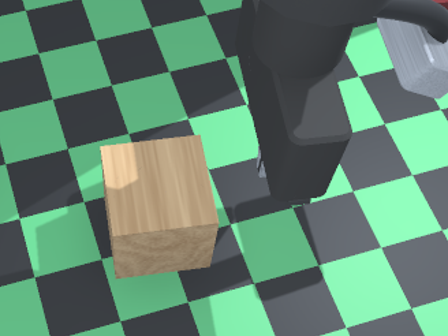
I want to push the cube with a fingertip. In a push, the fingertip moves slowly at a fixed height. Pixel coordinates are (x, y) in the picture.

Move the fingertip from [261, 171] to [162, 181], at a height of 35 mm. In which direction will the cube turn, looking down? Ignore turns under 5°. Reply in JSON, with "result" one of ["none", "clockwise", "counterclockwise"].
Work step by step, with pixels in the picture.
In the picture, it goes mostly left.
The center of mass is at [156, 208].
The push's line passes above the center of mass.
Pushing left, above the center of mass, turns it counterclockwise.
Answer: {"result": "counterclockwise"}
